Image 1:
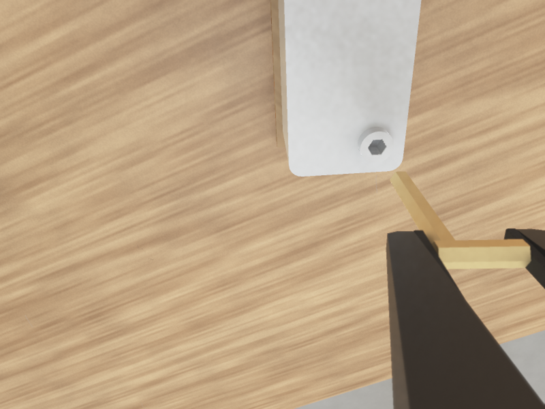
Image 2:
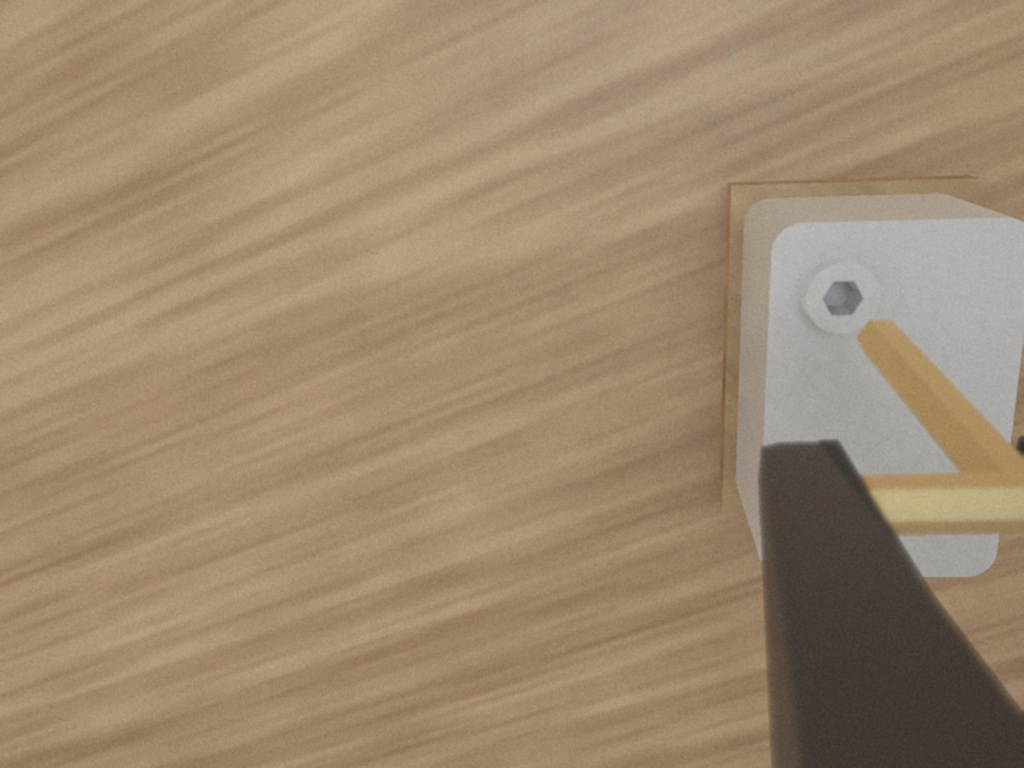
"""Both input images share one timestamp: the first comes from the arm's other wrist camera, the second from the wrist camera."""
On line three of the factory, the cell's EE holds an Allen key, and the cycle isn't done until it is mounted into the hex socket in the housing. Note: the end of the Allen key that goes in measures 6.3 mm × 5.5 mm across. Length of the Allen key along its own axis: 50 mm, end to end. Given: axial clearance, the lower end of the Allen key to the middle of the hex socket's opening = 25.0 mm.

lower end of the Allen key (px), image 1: (399, 179)
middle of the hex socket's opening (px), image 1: (377, 147)
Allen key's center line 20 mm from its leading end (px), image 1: (416, 205)
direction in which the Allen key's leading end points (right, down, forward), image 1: [0.02, -0.41, 0.91]
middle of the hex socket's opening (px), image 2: (843, 298)
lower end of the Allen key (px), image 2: (877, 336)
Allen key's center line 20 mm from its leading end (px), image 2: (927, 393)
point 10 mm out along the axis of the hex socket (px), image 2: (857, 312)
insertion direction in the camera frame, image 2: [0.09, -0.30, 0.95]
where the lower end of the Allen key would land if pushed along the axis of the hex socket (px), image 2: (838, 298)
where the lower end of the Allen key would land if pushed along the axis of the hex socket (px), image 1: (379, 147)

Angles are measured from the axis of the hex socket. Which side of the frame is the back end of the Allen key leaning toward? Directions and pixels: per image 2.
Right

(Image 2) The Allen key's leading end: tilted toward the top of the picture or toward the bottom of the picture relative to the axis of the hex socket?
up

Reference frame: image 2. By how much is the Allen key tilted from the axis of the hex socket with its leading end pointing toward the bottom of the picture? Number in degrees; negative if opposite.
-7

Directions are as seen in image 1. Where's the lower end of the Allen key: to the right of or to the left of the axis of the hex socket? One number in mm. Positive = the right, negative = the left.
0.9

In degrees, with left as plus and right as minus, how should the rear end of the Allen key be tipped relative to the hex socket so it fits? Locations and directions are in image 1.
-4°
